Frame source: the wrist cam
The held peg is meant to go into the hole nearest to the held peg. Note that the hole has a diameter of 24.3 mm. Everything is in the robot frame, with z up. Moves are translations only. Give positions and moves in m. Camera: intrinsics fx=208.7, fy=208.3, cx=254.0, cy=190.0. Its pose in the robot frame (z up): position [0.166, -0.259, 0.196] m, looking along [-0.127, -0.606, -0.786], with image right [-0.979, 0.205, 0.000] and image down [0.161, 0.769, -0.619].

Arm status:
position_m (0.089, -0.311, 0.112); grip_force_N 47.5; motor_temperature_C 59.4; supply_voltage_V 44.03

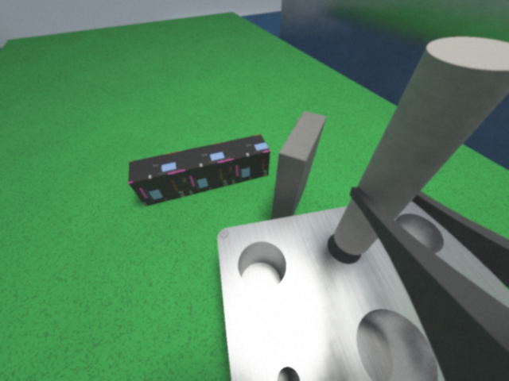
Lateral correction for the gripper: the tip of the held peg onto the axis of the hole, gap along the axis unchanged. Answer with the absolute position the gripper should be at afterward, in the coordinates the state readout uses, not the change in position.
(0.092, -0.309, 0.112)
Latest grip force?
47.5 N
